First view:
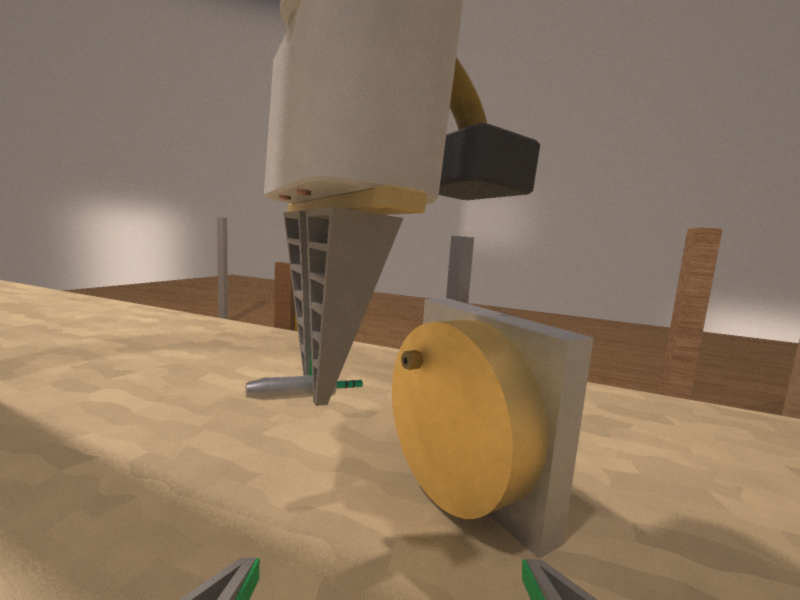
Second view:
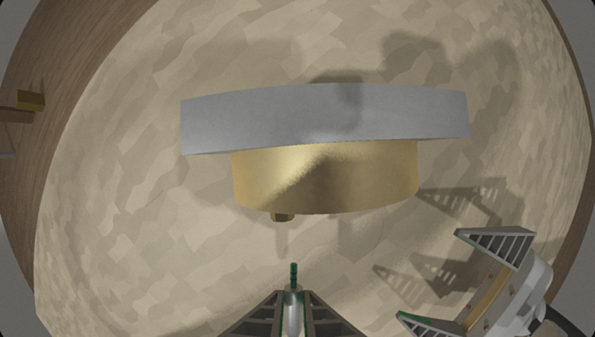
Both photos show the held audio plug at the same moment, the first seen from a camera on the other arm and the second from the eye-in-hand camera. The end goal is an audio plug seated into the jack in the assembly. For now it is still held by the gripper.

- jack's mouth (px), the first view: (405, 360)
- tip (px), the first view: (362, 383)
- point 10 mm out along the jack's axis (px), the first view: (388, 363)
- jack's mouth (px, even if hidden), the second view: (282, 218)
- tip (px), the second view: (293, 263)
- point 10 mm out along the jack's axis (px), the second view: (284, 241)
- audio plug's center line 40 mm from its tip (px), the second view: (293, 324)
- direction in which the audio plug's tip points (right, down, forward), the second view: [0.01, -1.00, -0.01]
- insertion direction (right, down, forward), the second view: [-0.07, -0.99, -0.07]
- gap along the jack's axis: 25.2 mm
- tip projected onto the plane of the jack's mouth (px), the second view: (289, 213)
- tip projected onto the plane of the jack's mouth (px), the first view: (407, 376)
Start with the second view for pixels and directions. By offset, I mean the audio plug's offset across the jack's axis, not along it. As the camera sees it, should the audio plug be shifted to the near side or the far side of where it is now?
the near side
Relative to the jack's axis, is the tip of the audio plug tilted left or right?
right
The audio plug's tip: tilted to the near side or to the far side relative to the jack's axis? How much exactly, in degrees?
far side, 3°
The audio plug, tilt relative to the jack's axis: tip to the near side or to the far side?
far side
